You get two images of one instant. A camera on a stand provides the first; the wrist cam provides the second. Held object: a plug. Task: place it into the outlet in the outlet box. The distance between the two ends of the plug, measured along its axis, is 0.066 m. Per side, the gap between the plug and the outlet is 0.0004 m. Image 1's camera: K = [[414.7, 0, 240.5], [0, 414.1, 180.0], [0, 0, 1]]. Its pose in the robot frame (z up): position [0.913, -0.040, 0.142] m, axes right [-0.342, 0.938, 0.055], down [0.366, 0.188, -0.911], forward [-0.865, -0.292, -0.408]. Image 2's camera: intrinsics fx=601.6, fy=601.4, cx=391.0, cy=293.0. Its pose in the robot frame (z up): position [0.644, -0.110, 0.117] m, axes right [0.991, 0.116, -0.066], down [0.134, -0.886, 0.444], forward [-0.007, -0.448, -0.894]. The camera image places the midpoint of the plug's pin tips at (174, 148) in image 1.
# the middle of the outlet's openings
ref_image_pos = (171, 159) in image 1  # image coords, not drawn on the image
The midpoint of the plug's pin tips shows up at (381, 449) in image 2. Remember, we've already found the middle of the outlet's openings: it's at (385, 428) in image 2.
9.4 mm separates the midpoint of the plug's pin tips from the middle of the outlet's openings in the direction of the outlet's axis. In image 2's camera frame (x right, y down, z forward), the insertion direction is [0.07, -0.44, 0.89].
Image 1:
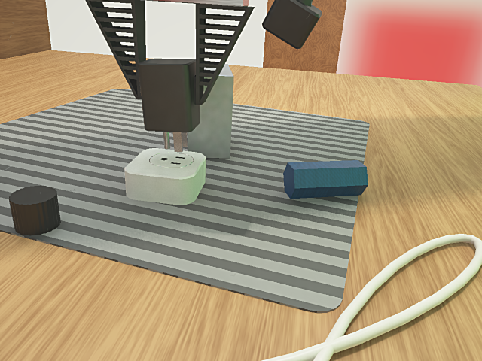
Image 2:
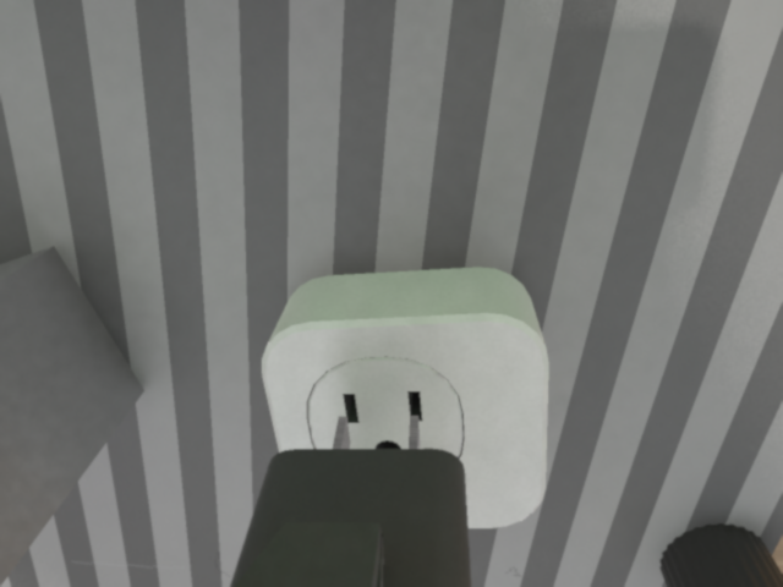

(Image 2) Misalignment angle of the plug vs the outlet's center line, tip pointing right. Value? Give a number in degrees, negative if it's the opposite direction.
-1
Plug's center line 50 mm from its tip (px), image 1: (169, 83)
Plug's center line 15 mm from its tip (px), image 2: (375, 515)
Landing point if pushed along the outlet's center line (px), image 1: (175, 160)
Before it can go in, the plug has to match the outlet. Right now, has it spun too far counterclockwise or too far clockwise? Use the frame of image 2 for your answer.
clockwise
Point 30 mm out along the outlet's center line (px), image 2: (370, 552)
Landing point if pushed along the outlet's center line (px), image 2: (385, 416)
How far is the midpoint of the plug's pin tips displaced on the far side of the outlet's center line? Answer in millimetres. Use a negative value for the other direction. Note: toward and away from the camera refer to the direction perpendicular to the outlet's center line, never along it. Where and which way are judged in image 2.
-2.9
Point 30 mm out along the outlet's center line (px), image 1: (171, 122)
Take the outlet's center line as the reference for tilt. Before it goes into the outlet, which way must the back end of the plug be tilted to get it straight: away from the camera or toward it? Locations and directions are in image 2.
The back end must be tilted 4° toward the camera.
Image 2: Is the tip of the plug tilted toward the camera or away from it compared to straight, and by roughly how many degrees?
Toward the camera, 4°
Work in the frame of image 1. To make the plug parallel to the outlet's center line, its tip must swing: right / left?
Left
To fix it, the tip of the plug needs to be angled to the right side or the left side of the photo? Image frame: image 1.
It needs to be angled to the left side.
